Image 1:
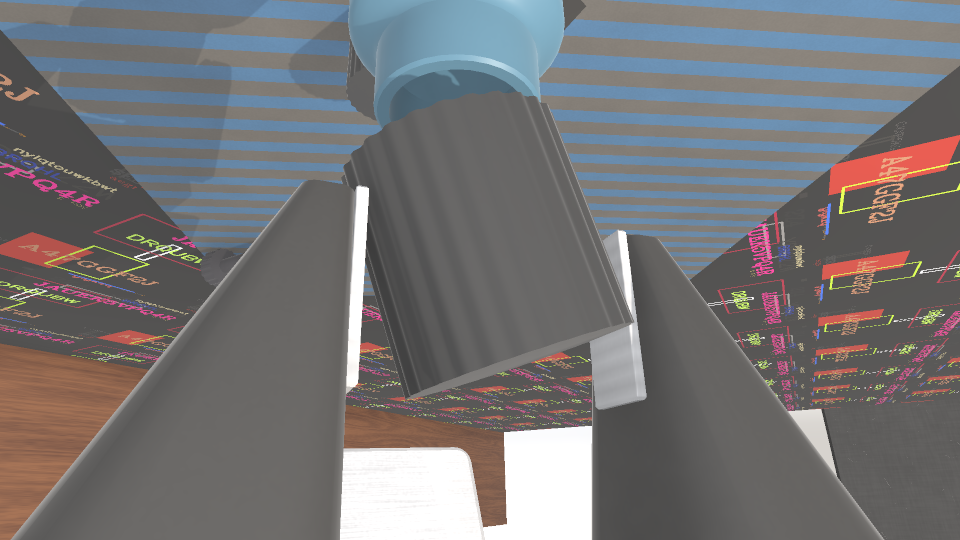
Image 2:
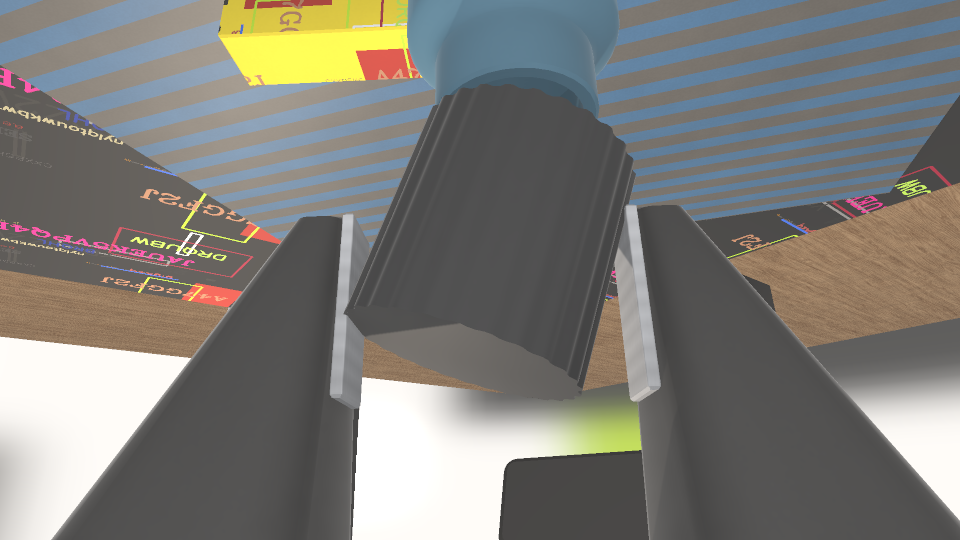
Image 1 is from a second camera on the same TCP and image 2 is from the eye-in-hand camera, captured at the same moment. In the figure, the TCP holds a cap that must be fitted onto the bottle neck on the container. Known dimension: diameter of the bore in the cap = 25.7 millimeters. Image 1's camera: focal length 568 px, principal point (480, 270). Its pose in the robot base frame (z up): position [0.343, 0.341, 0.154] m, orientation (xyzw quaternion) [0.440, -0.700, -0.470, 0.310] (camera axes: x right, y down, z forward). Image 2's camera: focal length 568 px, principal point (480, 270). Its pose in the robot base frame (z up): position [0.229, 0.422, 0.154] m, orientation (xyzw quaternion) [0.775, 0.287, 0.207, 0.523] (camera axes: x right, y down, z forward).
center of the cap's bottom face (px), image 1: (449, 156)
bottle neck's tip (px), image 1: (457, 116)
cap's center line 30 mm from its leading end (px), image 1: (518, 357)
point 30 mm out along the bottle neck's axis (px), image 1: (459, 310)
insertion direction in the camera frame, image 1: [-0.02, -0.93, 0.37]
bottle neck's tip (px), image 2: (516, 122)
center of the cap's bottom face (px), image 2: (527, 160)
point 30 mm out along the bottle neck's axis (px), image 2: (526, 312)
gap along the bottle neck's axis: 7.0 mm
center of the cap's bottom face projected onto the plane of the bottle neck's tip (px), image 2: (524, 120)
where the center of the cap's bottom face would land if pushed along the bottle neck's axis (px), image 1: (449, 116)
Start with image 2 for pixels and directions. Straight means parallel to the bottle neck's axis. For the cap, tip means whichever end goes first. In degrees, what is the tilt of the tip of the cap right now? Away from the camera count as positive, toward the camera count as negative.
+3°
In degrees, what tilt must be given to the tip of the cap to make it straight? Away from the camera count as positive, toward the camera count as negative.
-3°
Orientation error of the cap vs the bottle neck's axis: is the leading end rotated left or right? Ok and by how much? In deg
right, 19°
